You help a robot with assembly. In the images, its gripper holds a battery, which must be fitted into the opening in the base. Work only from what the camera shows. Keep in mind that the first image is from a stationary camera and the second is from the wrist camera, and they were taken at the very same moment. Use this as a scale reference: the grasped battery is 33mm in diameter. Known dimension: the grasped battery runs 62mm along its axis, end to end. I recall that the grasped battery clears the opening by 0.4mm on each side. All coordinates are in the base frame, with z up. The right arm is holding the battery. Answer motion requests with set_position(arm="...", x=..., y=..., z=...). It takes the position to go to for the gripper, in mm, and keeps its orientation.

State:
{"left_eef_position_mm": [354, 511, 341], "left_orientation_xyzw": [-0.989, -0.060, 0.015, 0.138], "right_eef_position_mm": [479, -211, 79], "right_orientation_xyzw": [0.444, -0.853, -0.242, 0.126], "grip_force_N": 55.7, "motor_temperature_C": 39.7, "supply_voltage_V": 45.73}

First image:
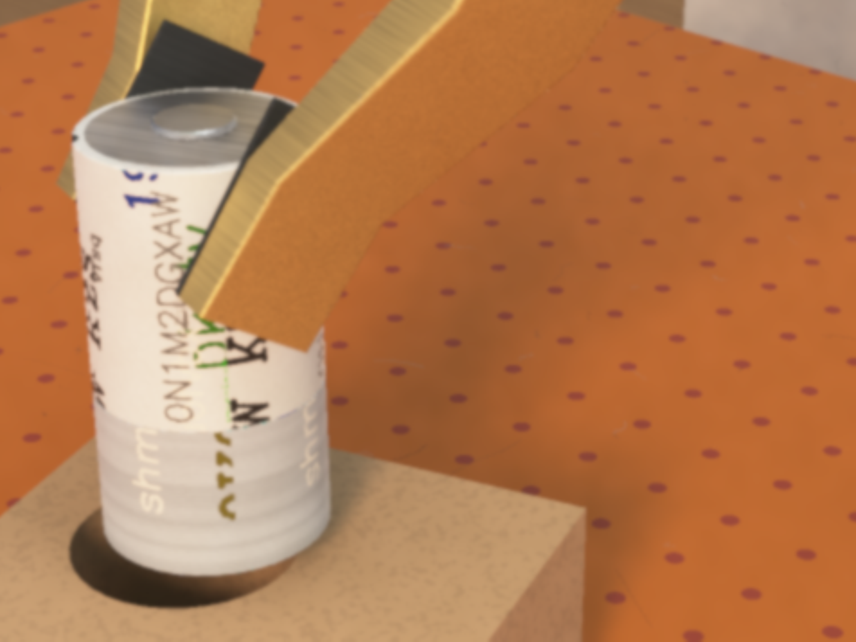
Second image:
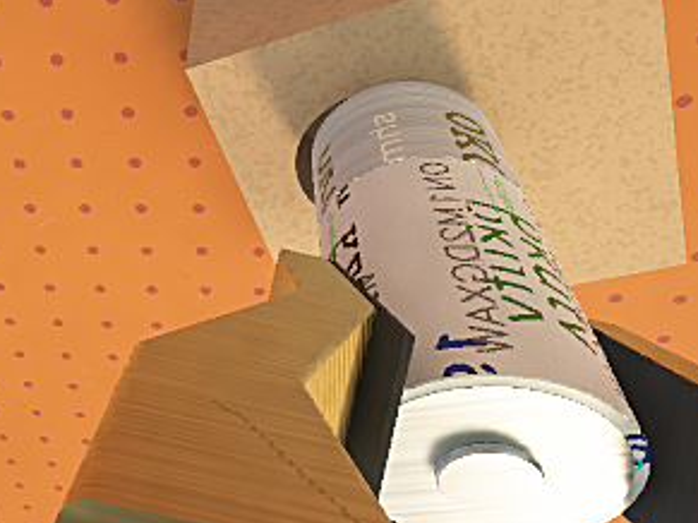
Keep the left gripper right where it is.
set_position(arm="left", x=354, y=511, z=341)
